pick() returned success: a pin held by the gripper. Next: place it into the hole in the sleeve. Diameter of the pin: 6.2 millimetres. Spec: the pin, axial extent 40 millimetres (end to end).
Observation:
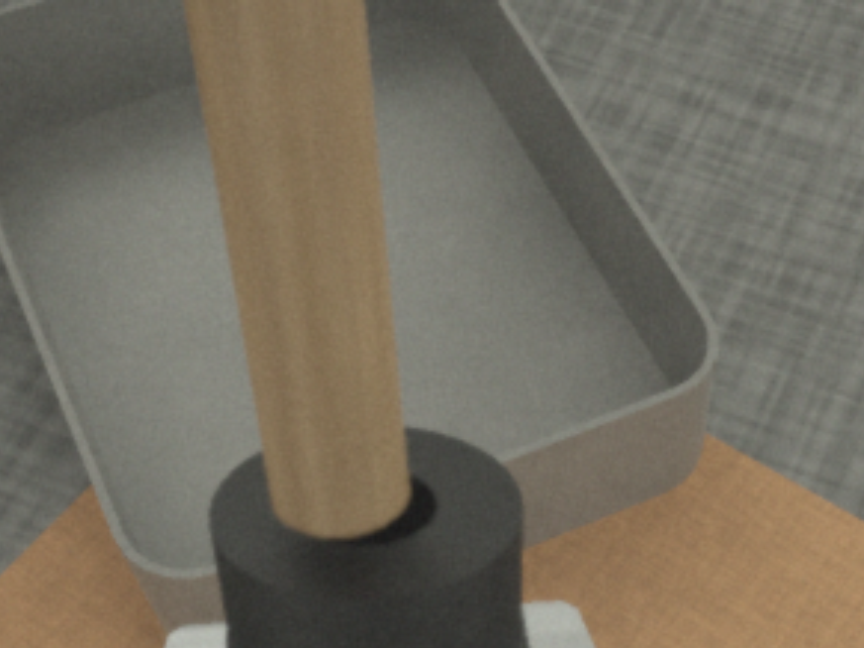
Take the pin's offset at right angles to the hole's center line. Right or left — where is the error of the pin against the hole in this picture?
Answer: Left
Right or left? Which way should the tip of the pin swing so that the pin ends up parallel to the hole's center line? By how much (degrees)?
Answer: left, 1.9°
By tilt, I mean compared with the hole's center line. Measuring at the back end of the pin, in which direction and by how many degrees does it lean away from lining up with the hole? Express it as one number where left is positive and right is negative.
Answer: +1.9°
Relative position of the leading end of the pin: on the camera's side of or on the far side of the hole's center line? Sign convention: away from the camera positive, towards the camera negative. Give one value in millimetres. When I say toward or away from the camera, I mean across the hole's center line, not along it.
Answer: -2.1
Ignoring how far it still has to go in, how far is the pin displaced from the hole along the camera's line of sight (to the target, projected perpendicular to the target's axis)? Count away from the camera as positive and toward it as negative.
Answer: -2.1 mm
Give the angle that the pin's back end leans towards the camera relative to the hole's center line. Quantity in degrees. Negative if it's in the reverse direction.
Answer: 1.1
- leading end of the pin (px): (342, 505)
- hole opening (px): (367, 505)
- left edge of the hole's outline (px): (297, 509)
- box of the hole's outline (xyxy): [298, 468, 437, 545]
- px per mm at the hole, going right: 21.3
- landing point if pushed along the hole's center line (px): (344, 531)
